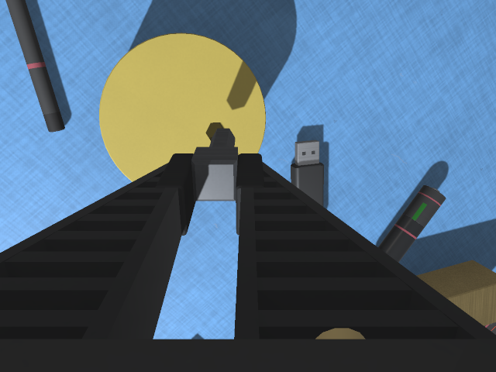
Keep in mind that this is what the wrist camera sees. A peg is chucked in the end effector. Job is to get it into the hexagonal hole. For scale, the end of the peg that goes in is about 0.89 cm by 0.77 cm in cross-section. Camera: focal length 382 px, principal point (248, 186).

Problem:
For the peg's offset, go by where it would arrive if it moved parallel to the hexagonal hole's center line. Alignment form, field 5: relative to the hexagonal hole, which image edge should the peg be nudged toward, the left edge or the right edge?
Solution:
Left edge
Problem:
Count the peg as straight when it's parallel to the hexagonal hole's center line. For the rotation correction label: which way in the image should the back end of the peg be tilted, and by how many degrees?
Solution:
Right, 14°
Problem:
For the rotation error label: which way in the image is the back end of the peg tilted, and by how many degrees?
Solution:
Left, 14°
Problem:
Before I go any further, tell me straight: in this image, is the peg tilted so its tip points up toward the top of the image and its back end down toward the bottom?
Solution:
Yes
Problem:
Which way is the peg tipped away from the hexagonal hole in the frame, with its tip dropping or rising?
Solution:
rising
